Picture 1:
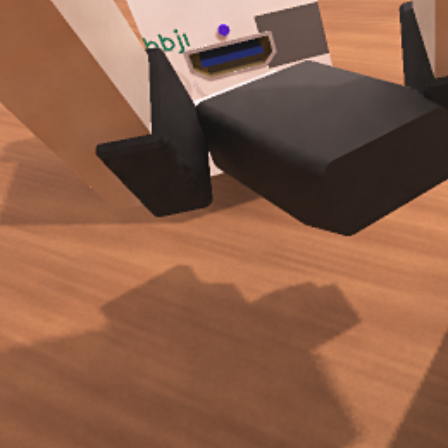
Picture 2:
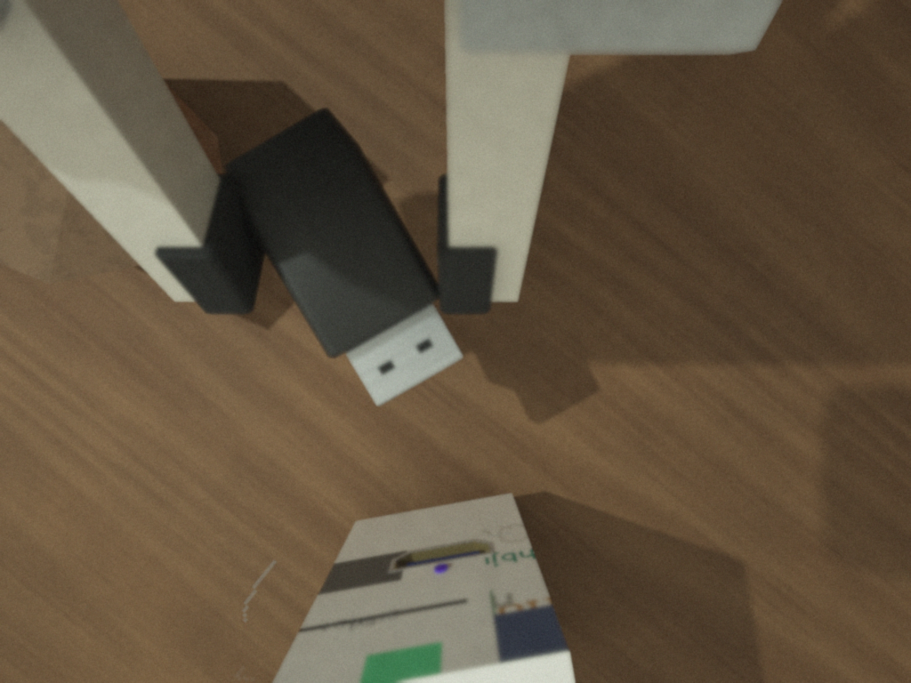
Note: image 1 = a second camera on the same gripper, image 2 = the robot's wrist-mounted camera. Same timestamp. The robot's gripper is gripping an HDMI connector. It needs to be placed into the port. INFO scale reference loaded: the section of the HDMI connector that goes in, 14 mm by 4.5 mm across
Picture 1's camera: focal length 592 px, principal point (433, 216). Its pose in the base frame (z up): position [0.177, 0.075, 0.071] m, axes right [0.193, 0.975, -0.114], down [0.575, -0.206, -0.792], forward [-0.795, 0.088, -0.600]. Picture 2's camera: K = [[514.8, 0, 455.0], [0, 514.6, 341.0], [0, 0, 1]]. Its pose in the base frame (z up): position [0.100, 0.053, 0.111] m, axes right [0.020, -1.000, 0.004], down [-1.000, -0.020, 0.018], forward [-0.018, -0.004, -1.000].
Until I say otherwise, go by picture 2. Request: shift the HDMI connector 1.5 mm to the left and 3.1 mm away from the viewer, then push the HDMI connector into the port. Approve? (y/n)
No. Tilt the HDMI connector's tail end 20° to the right and 3° away from the viewer, pivoting on its tip. Then make that move, and slide it straight in.
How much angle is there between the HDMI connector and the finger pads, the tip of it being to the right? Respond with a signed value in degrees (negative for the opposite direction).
+30
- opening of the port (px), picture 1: (233, 57)
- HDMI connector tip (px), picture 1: (236, 100)
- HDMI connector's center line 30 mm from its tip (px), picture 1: (352, 150)
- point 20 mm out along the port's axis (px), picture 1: (248, 98)
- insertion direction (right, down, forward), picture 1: [-0.38, -0.52, 0.76]
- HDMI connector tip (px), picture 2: (421, 379)
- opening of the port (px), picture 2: (442, 553)
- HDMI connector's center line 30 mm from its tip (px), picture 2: (313, 196)
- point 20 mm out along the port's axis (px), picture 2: (418, 425)
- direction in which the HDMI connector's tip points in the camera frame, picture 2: [0.49, 0.86, 0.10]
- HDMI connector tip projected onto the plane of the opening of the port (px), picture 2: (453, 560)
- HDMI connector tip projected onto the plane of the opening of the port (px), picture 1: (217, 44)
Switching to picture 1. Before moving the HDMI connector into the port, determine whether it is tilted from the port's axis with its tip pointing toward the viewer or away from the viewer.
away
